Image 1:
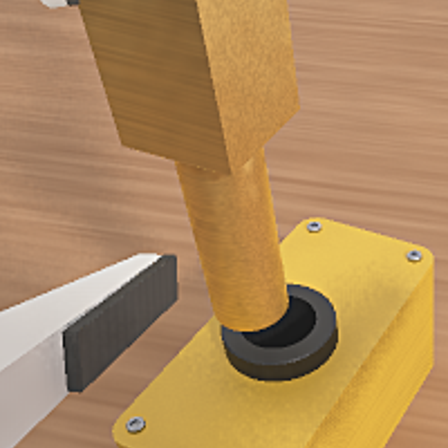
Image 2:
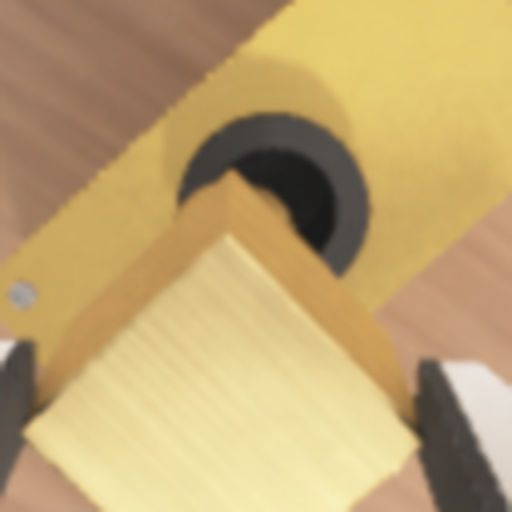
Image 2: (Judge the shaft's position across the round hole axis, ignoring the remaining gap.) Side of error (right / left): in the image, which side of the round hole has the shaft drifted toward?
Left
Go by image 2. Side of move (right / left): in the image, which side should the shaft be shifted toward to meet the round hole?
Right
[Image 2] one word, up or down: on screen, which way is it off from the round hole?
down
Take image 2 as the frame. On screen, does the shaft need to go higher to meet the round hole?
Yes
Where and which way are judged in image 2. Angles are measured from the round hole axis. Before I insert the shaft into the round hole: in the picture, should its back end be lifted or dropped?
Lifted
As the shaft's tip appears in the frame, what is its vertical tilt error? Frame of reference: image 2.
Tip tilted up
